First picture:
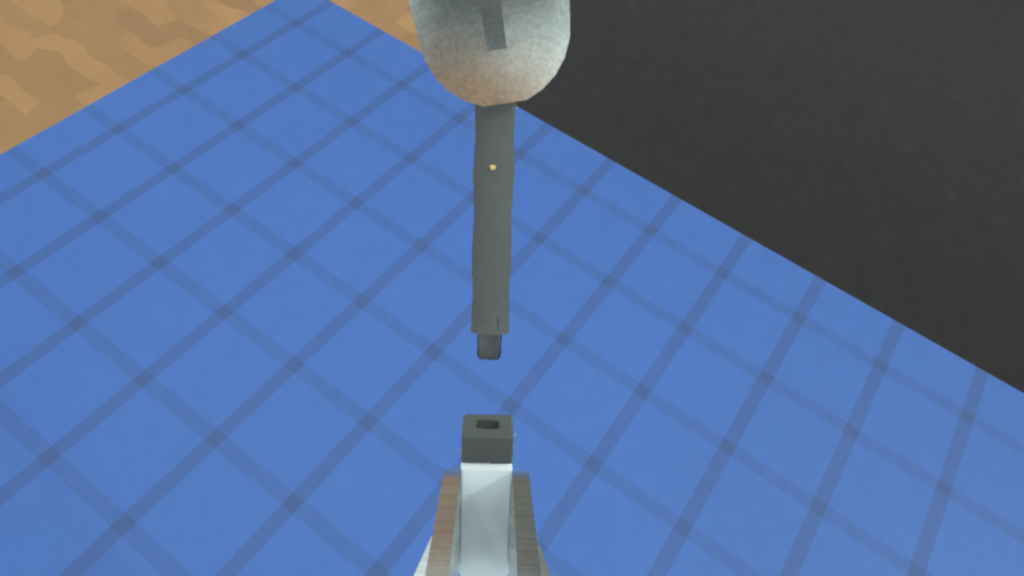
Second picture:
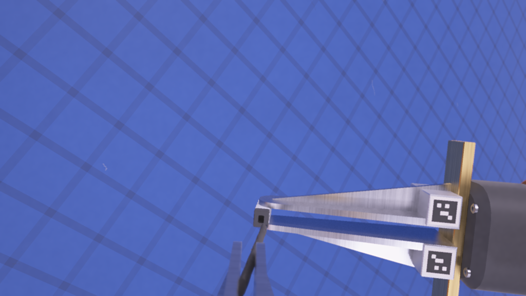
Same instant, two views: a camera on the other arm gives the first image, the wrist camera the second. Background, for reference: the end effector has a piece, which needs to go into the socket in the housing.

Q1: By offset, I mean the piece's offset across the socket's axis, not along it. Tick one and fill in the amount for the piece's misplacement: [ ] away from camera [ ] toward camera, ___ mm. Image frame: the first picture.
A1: Toward camera, 2.9 mm
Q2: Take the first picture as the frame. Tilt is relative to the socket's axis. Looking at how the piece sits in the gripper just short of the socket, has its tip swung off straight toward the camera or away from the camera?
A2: Its tip has swung 2° toward the camera.
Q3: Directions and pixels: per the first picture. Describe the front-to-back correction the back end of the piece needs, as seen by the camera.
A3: Leaning toward the camera
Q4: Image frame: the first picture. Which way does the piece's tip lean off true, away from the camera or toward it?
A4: Toward
